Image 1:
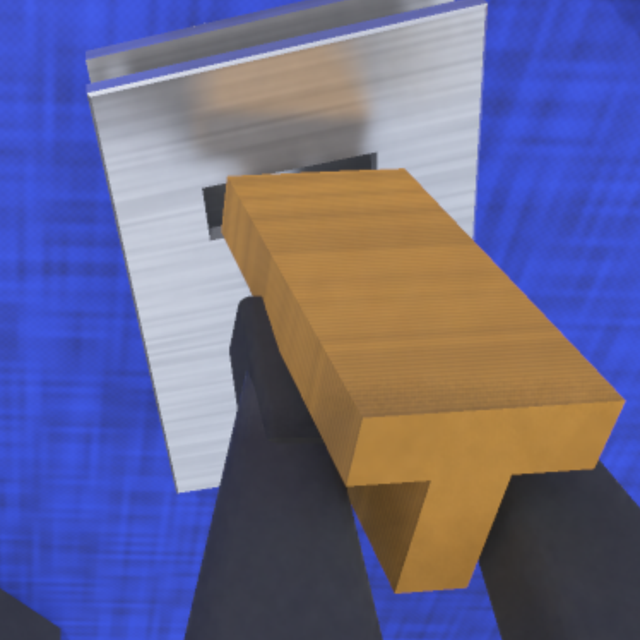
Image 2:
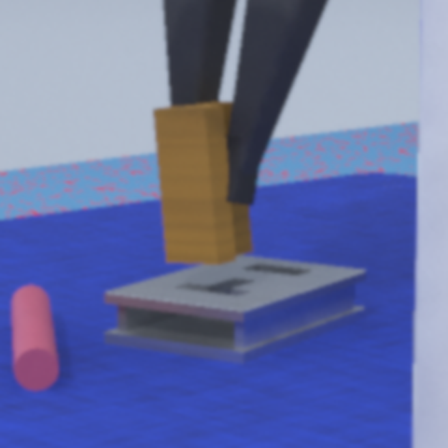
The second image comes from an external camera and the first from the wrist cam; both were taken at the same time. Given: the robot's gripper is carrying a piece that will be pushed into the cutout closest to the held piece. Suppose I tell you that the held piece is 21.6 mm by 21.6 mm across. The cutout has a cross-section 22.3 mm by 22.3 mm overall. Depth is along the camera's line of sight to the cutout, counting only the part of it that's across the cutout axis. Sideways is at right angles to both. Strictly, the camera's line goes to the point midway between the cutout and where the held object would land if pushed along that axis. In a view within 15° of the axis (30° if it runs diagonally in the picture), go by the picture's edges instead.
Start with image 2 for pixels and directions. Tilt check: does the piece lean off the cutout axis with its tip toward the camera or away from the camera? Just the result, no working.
Toward
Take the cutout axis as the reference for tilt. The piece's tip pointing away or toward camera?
toward
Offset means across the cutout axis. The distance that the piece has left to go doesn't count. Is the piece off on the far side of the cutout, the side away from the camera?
No
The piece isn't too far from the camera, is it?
No, it isn't.
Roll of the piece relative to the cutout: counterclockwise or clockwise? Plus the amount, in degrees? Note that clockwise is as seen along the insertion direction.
Clockwise, 13°
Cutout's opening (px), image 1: (294, 244)
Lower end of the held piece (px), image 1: (302, 253)
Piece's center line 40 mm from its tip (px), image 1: (436, 468)
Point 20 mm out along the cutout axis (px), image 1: (326, 330)
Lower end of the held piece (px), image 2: (218, 257)
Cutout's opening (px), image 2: (225, 285)
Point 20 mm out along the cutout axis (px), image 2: (225, 218)
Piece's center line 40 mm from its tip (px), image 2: (207, 121)
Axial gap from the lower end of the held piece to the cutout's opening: 9 mm
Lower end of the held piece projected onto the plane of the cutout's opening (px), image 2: (218, 288)
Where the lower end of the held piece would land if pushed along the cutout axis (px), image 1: (289, 217)
